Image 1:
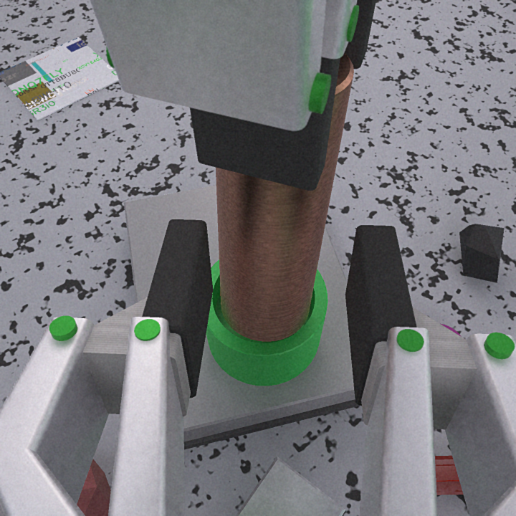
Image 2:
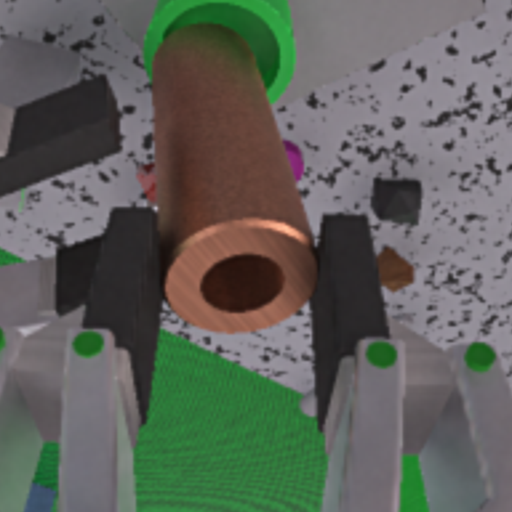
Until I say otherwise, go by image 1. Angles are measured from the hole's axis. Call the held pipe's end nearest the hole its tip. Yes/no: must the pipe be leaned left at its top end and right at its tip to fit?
yes

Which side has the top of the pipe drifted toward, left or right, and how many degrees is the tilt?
Right, 2°

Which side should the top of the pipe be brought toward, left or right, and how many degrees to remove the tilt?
Left, 2°

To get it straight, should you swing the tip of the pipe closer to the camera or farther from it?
farther

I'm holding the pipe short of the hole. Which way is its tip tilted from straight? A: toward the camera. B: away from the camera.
A

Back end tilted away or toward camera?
away

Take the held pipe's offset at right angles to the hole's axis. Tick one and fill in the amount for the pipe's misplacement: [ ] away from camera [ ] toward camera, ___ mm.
Toward camera, 4.6 mm

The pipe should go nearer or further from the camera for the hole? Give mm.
Further, 4.6 mm.

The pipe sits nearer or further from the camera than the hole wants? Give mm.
Nearer, 4.6 mm.
